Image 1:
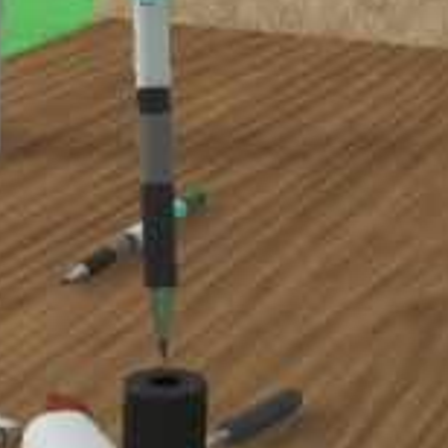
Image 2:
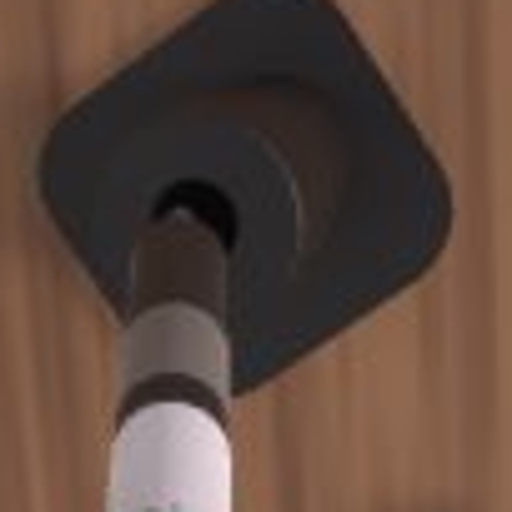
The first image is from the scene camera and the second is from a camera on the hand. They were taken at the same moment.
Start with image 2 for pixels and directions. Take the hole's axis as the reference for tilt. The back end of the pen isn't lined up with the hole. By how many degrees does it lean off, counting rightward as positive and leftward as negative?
+8°
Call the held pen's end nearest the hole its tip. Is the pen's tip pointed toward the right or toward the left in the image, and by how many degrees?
Toward the left, 8°
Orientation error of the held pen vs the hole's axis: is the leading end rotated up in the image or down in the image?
up
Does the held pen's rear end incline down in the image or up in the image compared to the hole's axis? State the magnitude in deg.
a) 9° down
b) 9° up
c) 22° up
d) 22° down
a
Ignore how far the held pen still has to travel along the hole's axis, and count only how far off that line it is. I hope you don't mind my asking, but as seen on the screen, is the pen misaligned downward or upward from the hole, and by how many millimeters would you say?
Upward, 2.0 mm
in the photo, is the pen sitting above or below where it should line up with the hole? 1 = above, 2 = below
1
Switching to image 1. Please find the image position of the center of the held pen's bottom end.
(163, 358)
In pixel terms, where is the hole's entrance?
(165, 381)
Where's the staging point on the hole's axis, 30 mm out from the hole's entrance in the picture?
(167, 265)
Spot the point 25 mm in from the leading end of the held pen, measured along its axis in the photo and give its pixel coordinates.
(159, 257)
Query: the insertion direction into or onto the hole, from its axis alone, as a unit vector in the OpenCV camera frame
[-0.04, 0.97, 0.22]
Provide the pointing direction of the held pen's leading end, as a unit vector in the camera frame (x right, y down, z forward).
[0.03, 1.00, 0.03]
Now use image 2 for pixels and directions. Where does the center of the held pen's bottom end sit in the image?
(180, 210)
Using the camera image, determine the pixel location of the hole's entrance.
(193, 225)
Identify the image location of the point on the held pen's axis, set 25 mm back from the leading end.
(177, 287)
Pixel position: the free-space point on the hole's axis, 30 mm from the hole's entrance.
(143, 262)
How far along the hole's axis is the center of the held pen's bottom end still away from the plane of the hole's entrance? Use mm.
6.7 mm
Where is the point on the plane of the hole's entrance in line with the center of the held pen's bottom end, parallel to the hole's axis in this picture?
(190, 203)
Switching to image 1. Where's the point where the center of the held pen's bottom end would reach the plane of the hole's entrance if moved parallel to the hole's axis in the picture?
(163, 384)
